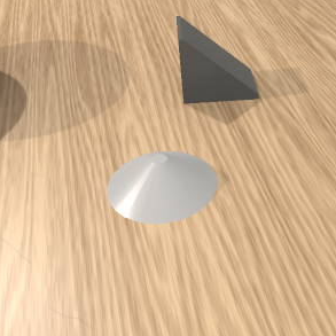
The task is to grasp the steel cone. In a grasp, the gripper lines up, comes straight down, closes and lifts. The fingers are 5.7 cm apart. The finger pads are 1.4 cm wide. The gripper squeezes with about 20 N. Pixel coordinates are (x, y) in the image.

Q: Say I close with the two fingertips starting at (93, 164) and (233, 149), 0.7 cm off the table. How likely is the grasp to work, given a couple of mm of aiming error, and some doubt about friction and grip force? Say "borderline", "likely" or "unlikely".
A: unlikely
